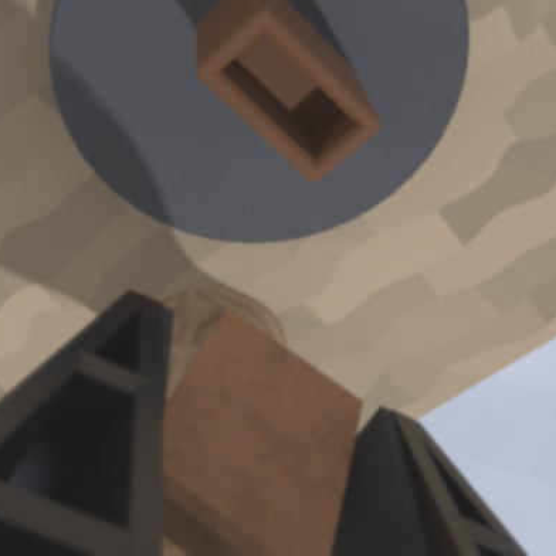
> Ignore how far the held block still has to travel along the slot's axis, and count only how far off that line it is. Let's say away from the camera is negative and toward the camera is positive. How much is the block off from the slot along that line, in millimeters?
-14 mm

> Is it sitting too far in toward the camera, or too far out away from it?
Too far out away from it

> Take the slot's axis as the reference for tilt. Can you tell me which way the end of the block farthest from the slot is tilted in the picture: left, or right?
Left

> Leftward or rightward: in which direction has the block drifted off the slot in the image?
Leftward

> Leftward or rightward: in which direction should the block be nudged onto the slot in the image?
Rightward

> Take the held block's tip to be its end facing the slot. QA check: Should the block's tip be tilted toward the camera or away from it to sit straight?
The tip should be tilted 14.7° toward the camera.

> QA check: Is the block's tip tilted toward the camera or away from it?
The tip is tilted 14.7° away from the camera.

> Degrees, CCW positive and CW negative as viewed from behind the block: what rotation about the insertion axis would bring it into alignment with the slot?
-16.2°

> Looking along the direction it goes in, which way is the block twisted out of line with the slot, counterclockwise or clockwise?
It's twisted 16.2° counterclockwise out of line.
